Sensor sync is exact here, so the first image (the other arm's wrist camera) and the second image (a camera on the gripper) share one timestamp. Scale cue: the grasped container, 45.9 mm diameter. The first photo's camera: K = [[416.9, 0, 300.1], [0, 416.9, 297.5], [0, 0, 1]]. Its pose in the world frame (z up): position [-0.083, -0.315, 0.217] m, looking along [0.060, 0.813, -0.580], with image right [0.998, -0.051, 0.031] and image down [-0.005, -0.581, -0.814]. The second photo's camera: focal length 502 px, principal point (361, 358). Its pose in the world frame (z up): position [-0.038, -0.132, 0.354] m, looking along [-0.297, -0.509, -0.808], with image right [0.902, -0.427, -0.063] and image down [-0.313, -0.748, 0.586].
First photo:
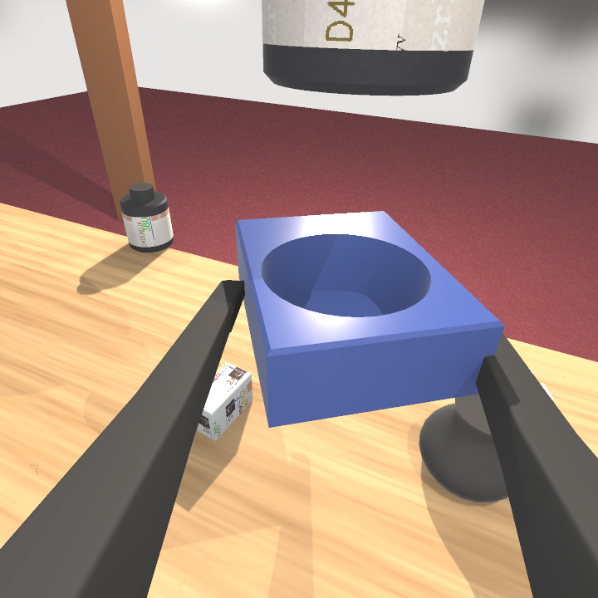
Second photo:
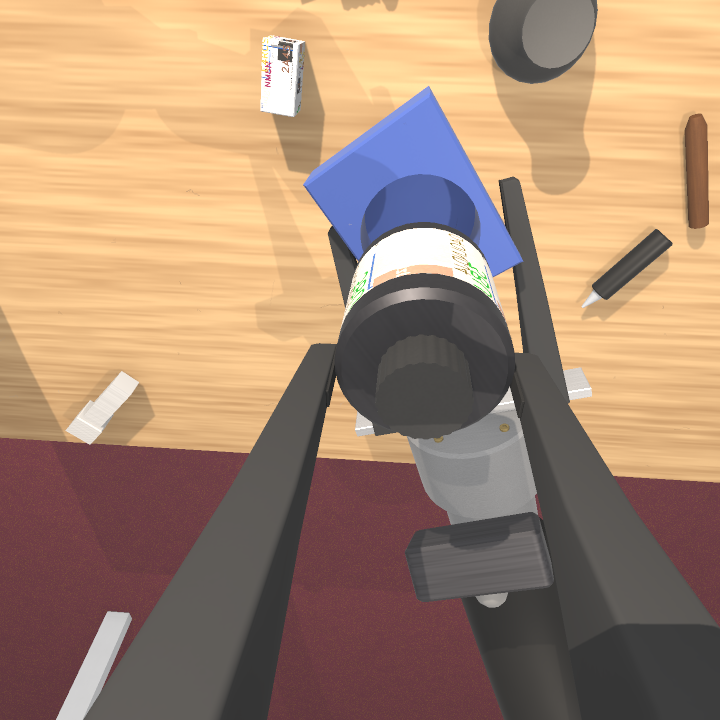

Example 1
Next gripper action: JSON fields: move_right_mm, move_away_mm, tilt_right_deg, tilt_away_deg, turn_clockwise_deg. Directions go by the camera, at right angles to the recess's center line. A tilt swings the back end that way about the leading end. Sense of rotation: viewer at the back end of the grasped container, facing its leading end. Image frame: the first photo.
{"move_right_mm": 0.0, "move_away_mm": 0.0, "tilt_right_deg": 0, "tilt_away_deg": 0, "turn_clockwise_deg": 0}
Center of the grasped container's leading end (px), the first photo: (362, 83)
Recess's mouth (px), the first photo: (345, 268)
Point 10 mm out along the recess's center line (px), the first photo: (347, 237)
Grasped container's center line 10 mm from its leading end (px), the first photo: (366, 32)
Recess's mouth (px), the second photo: (419, 235)
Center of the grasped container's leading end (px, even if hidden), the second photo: (421, 286)
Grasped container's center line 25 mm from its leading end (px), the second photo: (422, 323)
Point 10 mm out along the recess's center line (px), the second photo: (419, 244)
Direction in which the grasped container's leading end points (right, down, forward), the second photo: [0.09, -0.55, 0.83]
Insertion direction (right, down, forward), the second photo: [0.09, -0.55, 0.83]
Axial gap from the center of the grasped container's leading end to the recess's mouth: 49.2 mm
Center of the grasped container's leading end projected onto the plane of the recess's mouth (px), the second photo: (419, 235)
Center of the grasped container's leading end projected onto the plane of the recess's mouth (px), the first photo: (345, 268)
